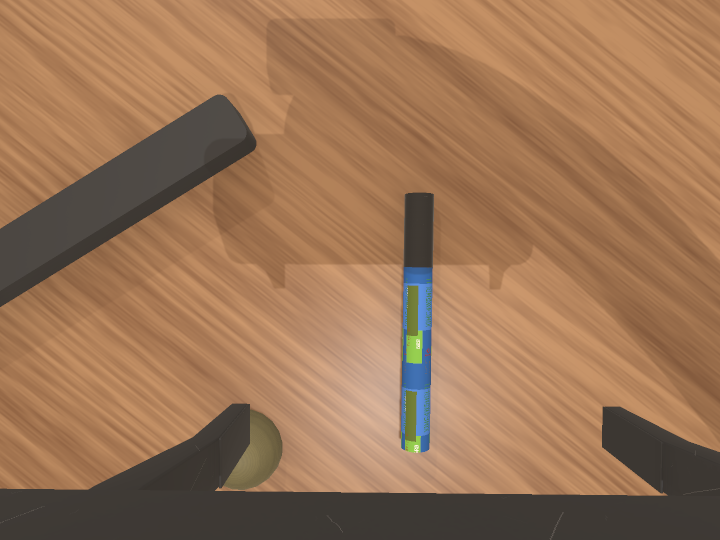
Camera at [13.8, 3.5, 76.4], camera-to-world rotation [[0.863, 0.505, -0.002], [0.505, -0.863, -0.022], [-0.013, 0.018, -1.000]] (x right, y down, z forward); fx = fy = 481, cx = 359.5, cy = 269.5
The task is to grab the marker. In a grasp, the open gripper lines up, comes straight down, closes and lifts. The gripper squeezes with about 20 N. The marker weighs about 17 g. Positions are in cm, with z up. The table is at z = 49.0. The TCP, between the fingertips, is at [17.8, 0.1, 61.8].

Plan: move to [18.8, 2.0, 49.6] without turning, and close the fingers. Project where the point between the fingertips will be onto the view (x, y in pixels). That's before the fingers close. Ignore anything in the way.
[429, 330]

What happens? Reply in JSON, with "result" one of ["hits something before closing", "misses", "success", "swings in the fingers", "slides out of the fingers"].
{"result": "success"}
